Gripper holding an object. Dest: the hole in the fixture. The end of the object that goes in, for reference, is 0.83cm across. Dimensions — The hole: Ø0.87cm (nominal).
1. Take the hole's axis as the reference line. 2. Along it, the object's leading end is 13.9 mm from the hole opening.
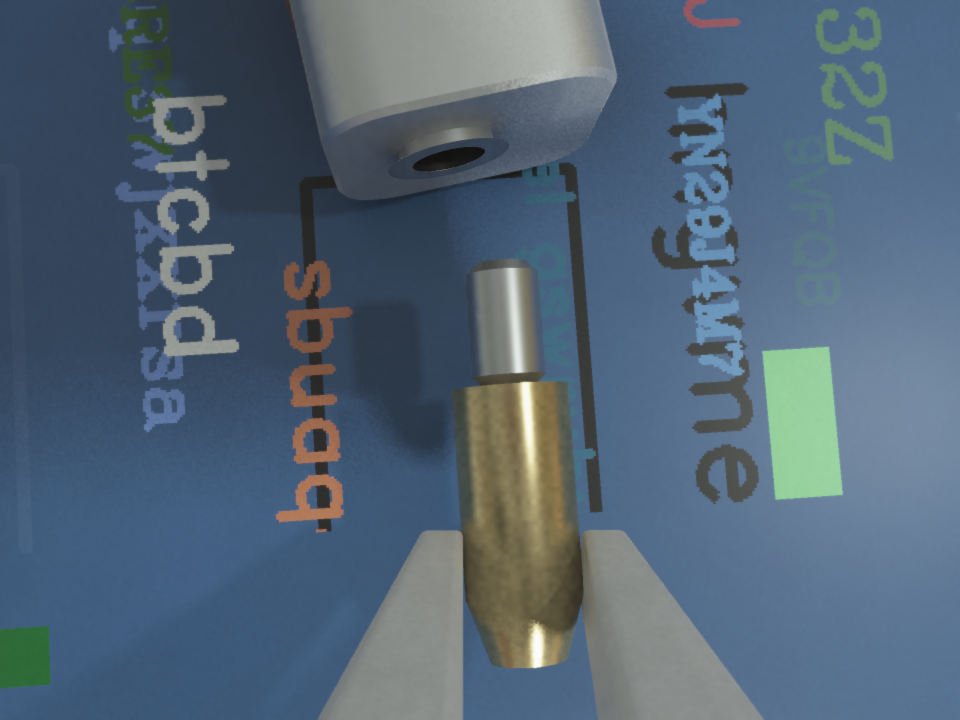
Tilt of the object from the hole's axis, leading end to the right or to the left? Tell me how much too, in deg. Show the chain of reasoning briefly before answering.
Leading end at (501, 263)
30 mm back along its center line: (520, 530)
If it were straight, that would be at (562, 523)
The difference has a component of 42.5 px to the left
At about 9.0 px/mm, that's 42.5 / 9.0 = 4.7 mm
Its back end leans asin(4.7 / 30) = 9° that way, so its leading end points to the right
Answer: right, 9°
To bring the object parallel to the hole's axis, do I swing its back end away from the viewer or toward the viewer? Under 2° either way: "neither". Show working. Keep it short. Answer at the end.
If it were straight, the object would be seen about 81° from end-on
It's seen about 81° from end-on
Its back end leans 81 - 81 = 0°
Answer: neither
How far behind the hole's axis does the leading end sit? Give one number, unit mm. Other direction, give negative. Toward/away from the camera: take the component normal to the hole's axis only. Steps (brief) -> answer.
Leading end at (501, 263), hole at (448, 159)
Gap along the axis ≈ 13.9 mm
Pushed straight in, it lands at (473, 145)
Its miss has a component of 7.8 px toward the viewer
Scale that way ≈ 2.22 px/mm
Offset = 7.8 / 2.22 = 3.5 mm
Answer: -3.5
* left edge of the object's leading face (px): (475, 265)
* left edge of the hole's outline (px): (412, 167)
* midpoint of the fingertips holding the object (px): (521, 559)
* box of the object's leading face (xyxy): [475, 258, 526, 267]
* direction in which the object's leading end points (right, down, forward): [-0.07, -0.99, 0.08]
